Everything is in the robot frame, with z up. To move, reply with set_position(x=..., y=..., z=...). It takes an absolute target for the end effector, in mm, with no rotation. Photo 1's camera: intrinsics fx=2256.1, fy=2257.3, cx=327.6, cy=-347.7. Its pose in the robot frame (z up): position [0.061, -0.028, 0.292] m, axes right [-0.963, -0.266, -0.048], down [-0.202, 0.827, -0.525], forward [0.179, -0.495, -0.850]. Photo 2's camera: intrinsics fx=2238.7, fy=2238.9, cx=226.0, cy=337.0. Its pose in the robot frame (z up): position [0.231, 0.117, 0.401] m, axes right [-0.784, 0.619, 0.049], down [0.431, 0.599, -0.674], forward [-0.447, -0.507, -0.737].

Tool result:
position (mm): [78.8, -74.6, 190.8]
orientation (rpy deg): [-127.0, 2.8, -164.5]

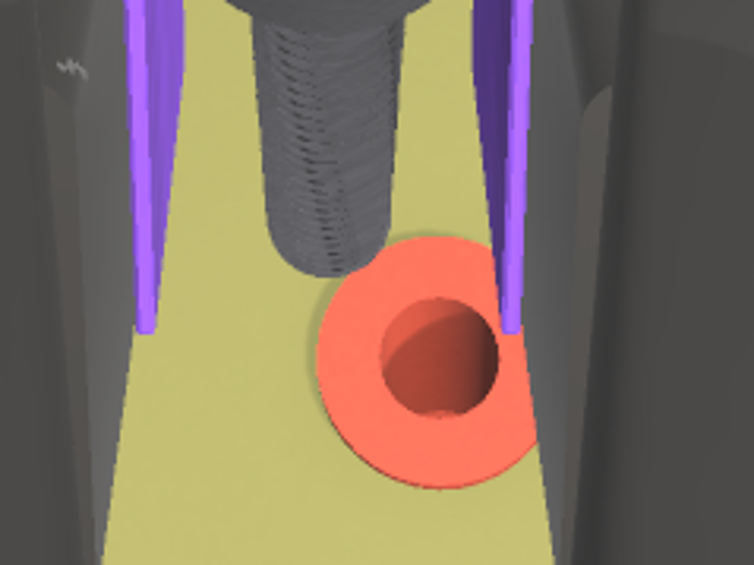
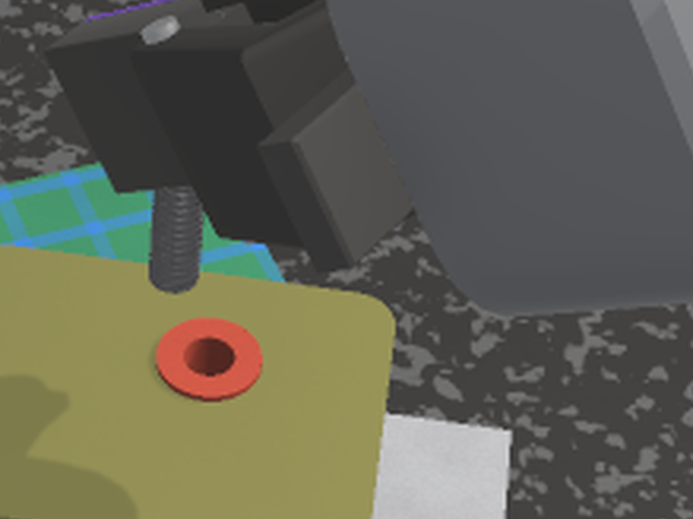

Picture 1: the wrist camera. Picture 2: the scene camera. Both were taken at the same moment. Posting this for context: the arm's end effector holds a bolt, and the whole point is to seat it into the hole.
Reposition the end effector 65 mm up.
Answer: set_position(x=78.8, y=-74.6, z=255.8)
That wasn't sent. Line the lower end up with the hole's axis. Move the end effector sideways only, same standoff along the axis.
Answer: set_position(x=71.5, y=-73.5, z=190.8)
